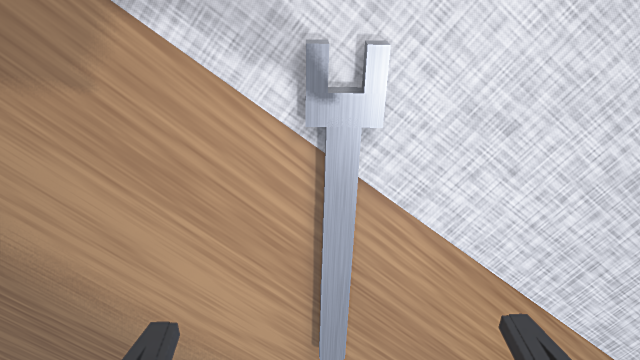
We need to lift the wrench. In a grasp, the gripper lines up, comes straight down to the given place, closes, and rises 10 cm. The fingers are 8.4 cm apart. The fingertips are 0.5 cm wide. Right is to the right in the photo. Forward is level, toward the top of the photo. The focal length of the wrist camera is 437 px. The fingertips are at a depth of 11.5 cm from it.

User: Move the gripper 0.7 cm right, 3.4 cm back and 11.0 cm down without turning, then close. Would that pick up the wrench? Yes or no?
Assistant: Yes
